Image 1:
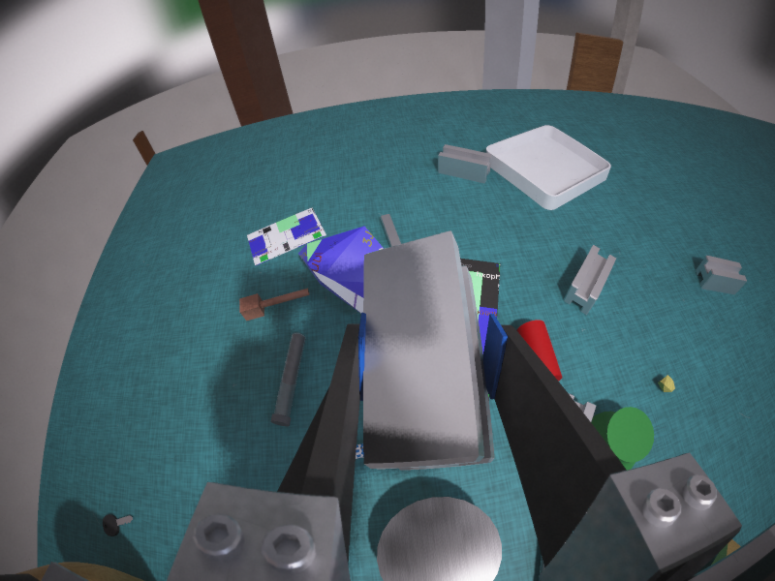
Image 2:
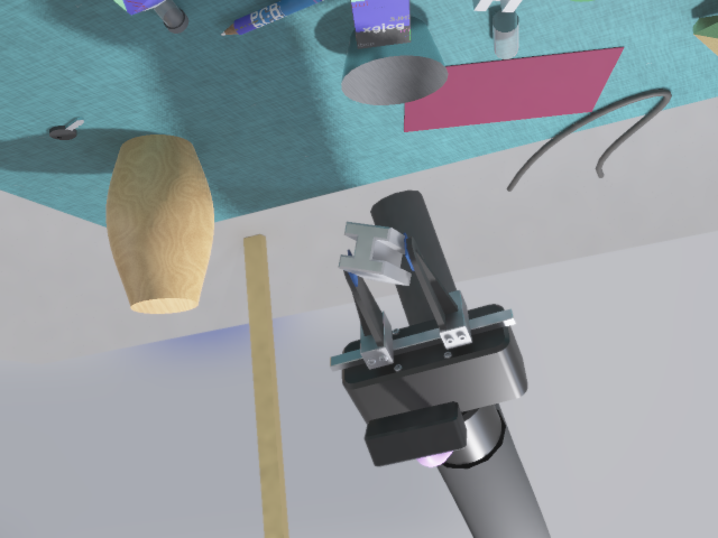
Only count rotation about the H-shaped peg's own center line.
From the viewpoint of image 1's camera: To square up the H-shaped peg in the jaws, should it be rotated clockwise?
Yes

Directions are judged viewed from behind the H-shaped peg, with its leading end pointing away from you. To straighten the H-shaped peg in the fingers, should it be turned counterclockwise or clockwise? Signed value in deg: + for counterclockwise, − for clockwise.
-24

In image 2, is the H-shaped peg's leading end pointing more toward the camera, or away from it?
Toward
